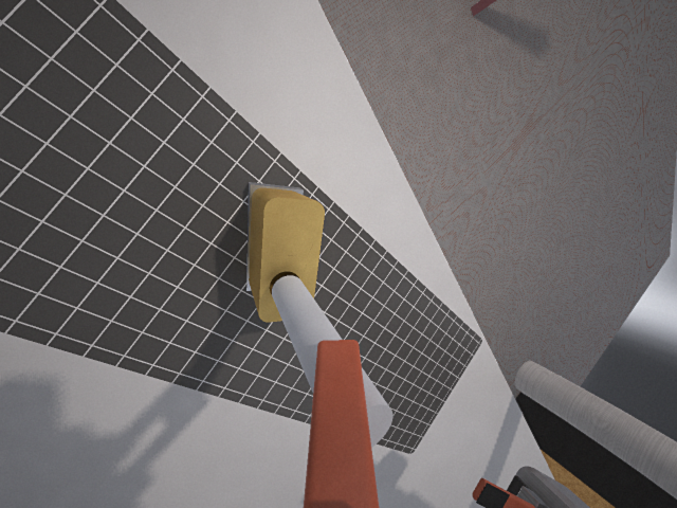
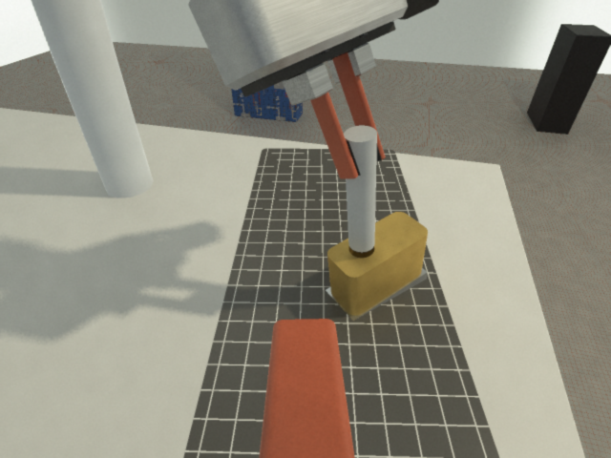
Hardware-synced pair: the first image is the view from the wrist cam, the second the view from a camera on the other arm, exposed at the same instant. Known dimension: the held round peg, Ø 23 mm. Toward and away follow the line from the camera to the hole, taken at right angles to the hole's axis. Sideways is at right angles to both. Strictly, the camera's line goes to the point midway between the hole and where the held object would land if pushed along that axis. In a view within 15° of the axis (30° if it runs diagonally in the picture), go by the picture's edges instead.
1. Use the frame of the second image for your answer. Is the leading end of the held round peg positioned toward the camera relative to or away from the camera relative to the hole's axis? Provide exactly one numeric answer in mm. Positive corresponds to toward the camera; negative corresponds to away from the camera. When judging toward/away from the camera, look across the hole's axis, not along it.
-0.1

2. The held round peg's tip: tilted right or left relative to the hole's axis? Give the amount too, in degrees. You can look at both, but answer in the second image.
0 deg
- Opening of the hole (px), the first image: [285, 285]
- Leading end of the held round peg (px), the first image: [287, 290]
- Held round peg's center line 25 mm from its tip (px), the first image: [298, 308]
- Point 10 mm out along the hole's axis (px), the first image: [288, 292]
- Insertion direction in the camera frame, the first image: [-0.43, -0.33, 0.84]
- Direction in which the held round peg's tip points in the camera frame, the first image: [-0.42, -0.34, 0.84]
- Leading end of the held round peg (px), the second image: [361, 242]
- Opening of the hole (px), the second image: [361, 248]
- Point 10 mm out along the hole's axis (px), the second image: [361, 240]
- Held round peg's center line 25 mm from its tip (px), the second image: [361, 222]
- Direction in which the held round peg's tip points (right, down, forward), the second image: [0.11, 0.73, 0.68]
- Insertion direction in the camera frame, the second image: [0.11, 0.73, 0.68]
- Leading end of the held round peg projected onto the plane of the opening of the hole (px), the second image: [361, 248]
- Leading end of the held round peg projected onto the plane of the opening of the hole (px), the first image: [285, 285]
